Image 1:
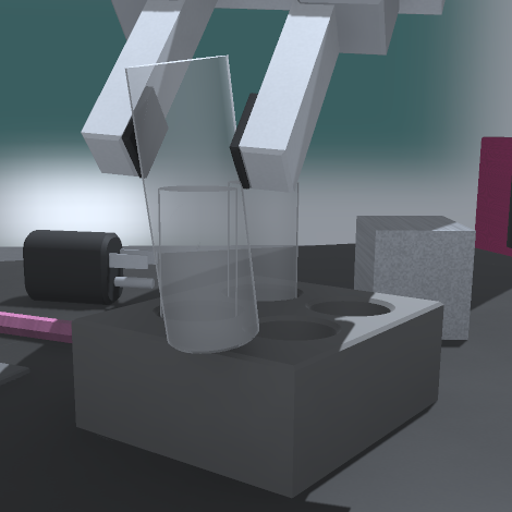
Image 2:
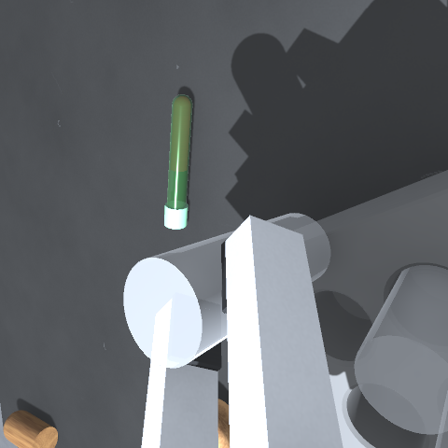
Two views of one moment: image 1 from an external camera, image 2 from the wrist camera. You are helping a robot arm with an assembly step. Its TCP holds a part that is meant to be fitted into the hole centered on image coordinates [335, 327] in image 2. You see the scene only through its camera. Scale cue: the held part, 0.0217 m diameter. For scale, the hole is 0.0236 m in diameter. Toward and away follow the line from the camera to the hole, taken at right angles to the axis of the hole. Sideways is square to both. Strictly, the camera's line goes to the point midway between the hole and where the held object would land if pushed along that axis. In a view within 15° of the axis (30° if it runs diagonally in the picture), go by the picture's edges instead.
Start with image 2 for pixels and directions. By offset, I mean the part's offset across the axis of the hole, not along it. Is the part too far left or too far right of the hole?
left

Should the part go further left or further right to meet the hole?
right

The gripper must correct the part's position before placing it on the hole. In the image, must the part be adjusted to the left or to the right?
To the right

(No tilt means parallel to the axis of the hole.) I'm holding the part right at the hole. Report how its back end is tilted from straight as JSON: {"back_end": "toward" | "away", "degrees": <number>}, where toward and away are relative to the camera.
{"back_end": "toward", "degrees": 5.8}

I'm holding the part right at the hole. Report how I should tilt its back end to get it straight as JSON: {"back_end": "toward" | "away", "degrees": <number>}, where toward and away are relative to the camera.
{"back_end": "away", "degrees": 5.8}

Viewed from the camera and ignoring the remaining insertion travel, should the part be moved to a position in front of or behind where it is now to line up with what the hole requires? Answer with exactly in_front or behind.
behind

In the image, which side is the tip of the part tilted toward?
Right

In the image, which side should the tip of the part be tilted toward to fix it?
Left
